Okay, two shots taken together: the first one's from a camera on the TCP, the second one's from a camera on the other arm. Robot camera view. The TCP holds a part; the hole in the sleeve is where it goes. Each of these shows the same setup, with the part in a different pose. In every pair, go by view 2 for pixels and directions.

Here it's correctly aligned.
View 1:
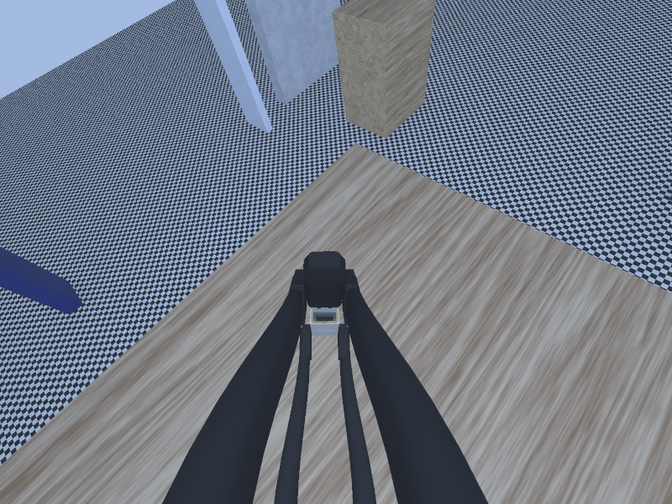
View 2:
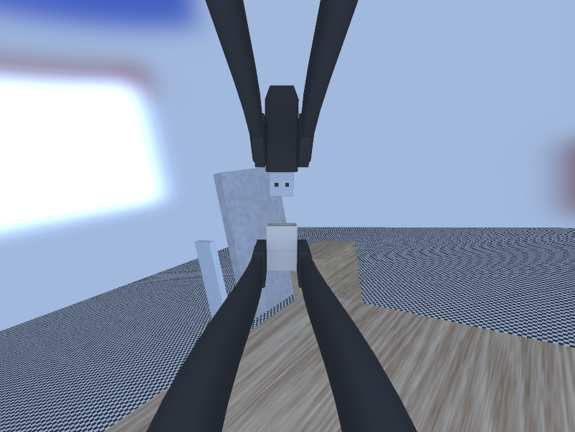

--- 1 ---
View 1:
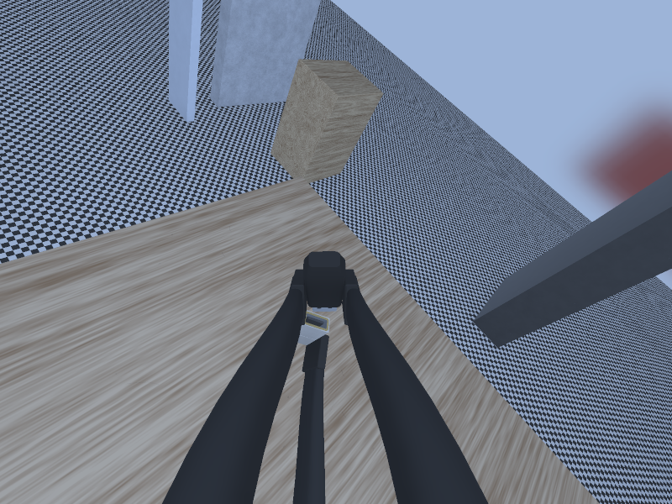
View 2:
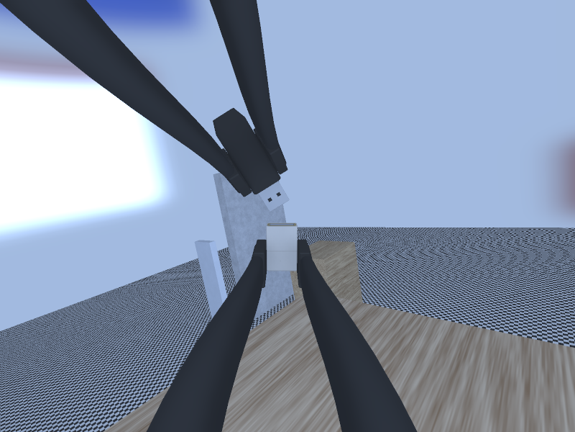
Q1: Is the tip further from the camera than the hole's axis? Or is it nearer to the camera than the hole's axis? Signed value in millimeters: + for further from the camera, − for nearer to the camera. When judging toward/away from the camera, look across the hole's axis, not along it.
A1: 3.7

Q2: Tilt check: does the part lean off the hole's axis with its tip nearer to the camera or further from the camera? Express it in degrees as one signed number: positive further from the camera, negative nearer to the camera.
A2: 10

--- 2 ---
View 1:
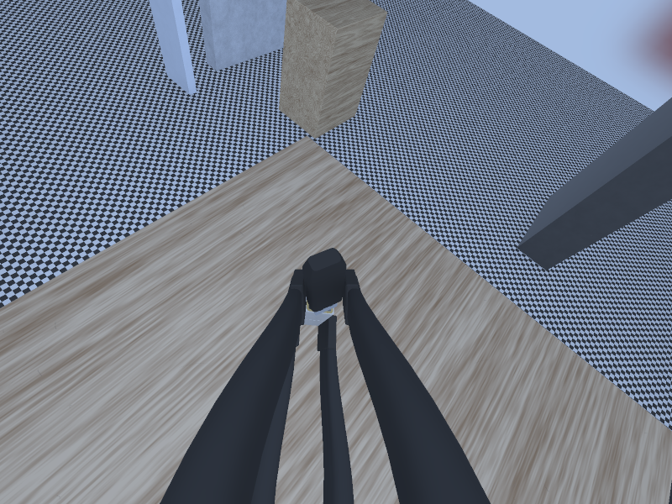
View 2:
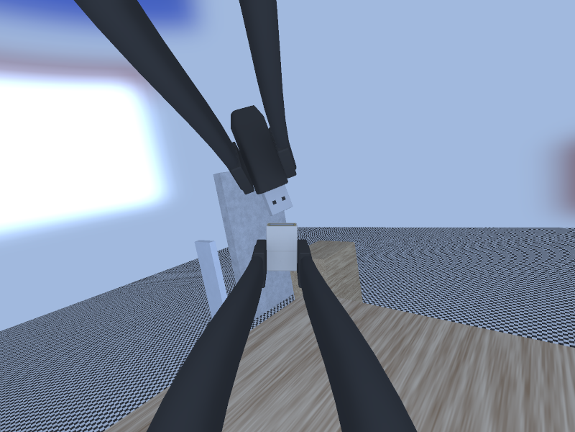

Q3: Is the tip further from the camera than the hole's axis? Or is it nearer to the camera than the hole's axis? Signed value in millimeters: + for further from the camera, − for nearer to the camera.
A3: -3.4

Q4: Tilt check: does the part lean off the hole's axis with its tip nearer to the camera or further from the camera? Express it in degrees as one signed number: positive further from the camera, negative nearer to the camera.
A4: -1

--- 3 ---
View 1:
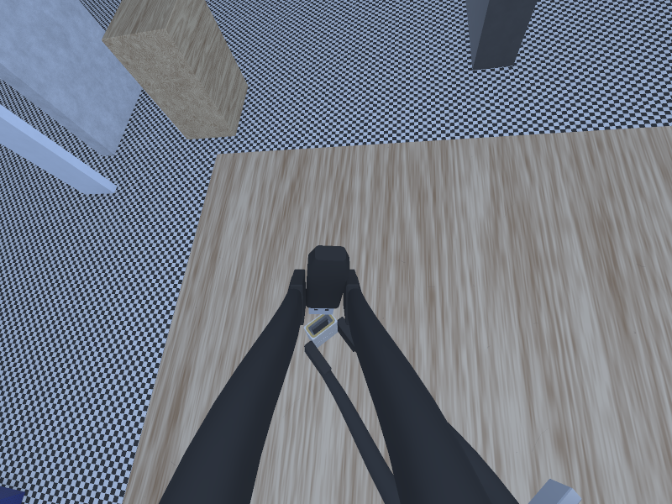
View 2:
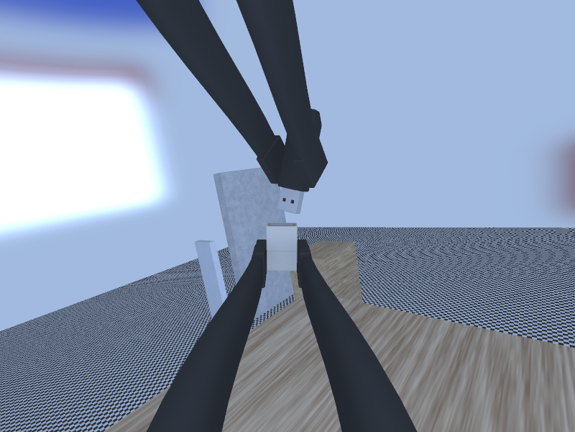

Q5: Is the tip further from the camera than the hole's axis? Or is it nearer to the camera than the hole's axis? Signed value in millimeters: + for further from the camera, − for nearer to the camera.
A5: 4.2

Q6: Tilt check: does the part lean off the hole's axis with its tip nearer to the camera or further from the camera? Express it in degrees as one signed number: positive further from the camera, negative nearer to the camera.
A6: -1
